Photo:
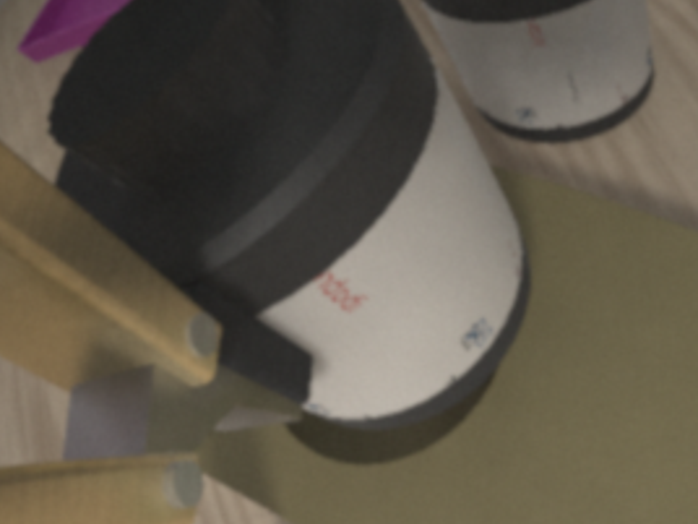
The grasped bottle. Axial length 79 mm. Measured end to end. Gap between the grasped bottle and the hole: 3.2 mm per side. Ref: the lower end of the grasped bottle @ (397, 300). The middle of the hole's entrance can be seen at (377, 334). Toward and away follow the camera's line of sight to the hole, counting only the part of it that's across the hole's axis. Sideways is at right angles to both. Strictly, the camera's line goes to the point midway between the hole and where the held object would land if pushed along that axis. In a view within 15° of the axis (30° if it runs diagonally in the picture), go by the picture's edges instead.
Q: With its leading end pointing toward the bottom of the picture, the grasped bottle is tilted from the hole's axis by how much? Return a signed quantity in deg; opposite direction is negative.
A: 1.4
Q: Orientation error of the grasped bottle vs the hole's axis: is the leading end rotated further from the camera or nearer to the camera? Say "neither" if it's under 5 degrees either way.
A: neither
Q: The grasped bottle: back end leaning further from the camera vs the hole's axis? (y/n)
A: Yes
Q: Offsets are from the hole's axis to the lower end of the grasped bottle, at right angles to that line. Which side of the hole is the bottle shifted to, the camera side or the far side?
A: The camera side, 9.3 mm.
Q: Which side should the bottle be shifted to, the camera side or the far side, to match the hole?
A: The far side, 9.3 mm.
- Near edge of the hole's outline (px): (468, 415)
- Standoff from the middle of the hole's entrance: 17.4 mm
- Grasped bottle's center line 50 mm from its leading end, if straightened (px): (260, 175)
